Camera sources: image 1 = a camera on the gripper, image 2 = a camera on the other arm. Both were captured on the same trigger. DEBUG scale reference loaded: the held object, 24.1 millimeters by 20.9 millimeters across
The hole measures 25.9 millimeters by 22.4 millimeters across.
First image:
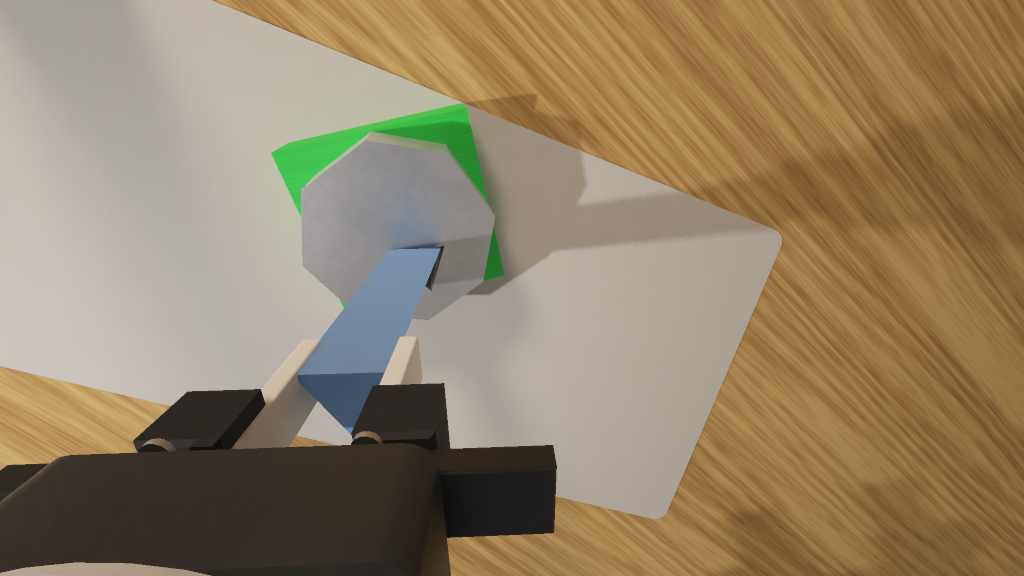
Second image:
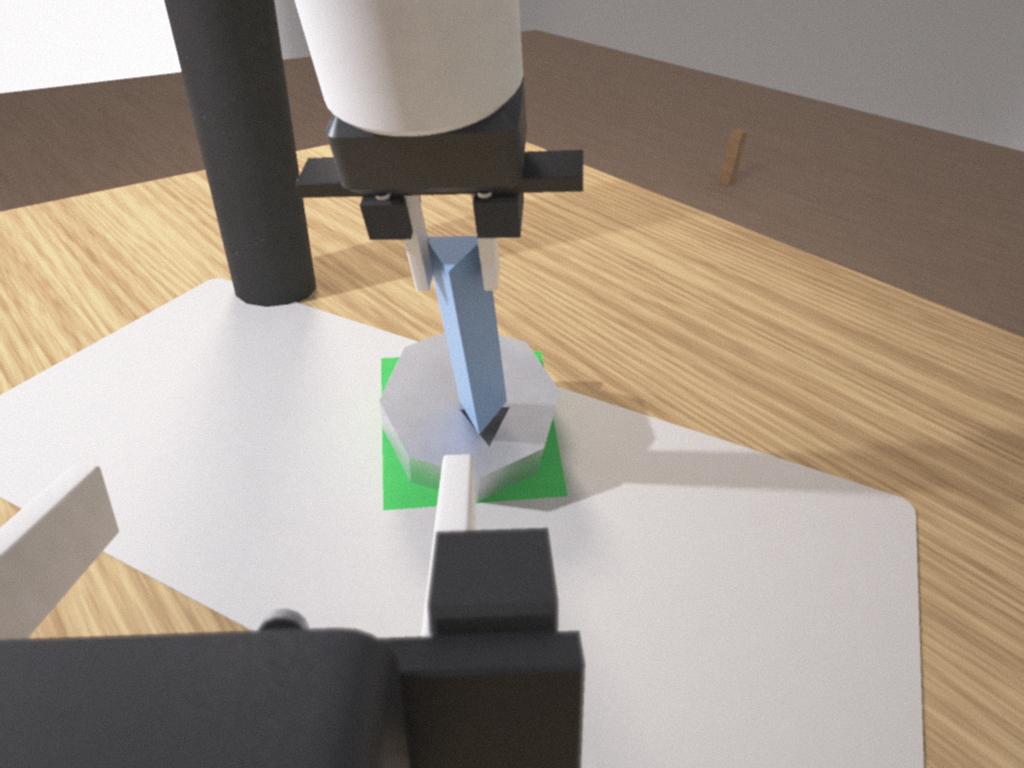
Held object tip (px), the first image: (416, 262)
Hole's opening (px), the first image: (423, 265)
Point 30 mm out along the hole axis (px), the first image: (424, 294)
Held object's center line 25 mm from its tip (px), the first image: (406, 281)
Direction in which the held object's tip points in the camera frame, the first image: [-0.04, -0.39, 0.92]
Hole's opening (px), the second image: (486, 420)
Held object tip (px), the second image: (481, 411)
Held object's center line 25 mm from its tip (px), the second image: (476, 379)
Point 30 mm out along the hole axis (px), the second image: (490, 387)
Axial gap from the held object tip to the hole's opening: 2.8 mm
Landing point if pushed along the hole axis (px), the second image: (481, 414)
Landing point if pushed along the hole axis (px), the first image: (416, 260)
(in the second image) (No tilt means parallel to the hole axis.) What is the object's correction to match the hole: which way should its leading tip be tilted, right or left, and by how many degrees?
Left, 9.7 degrees
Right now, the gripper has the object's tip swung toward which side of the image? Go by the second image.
Right
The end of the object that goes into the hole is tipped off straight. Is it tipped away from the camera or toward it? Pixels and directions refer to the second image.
toward
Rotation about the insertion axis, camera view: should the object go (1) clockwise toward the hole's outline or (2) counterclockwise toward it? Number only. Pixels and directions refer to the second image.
2
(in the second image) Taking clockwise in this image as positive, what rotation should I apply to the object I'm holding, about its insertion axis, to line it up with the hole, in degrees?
-10.9°
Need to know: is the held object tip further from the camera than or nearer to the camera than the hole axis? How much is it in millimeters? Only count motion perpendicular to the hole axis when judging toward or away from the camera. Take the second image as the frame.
3.2 mm further
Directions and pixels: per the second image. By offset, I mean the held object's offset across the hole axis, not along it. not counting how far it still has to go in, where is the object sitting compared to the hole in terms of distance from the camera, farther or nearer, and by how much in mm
farther, 3.2 mm
